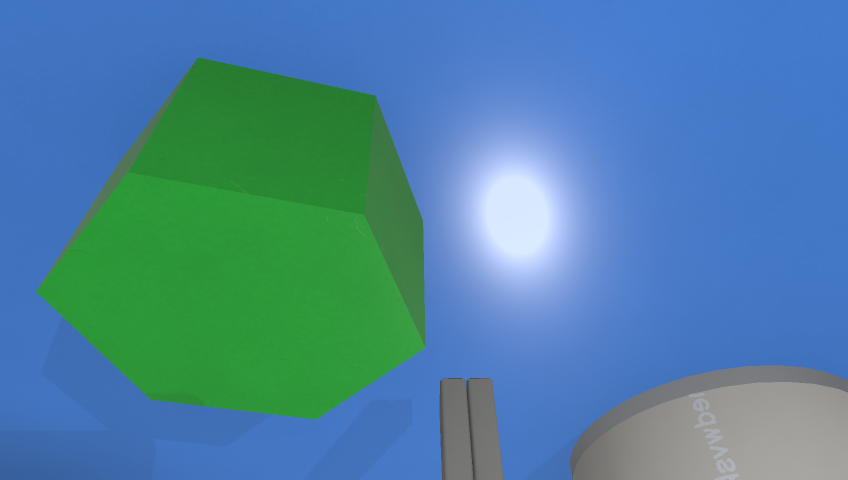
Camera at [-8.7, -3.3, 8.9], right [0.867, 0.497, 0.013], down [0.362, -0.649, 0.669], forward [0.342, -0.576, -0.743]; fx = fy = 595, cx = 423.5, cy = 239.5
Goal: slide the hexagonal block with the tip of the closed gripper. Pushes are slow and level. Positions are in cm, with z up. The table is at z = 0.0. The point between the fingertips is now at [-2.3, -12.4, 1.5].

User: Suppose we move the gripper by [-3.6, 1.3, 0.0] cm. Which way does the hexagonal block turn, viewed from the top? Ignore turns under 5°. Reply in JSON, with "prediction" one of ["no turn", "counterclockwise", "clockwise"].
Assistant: {"prediction": "no turn"}

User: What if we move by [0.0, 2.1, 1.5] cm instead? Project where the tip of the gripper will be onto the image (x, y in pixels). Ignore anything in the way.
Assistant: [534, 406]
